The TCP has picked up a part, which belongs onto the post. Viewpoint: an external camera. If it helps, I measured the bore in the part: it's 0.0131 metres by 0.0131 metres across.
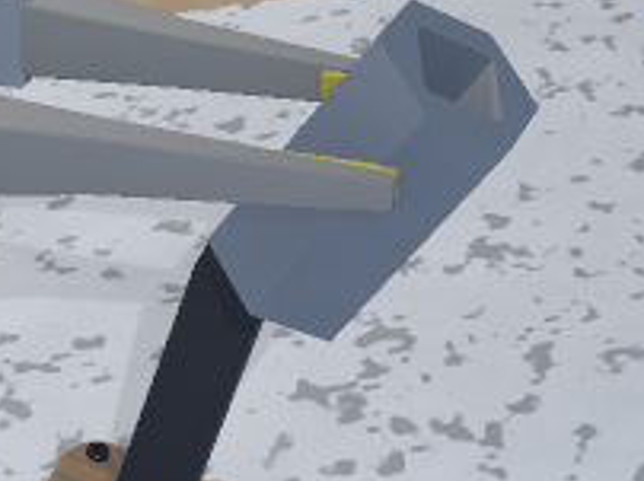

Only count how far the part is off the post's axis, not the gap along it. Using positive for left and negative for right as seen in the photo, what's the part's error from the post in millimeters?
-6.7 mm
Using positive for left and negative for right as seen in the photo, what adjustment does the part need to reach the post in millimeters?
+6.7 mm
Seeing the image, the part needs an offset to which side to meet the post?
The left
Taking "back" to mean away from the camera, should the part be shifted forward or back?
back
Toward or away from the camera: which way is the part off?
Toward the camera
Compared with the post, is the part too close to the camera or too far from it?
Too close
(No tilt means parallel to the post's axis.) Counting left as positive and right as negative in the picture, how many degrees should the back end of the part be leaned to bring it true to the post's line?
15°
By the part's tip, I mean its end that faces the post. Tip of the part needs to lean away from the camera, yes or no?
No
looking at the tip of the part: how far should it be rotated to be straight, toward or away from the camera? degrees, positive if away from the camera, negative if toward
-6°
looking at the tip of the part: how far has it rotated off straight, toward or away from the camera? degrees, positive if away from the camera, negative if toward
+6°
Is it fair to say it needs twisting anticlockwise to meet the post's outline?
No
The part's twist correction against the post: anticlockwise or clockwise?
The twist correction is clockwise.
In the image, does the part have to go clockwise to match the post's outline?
Yes.
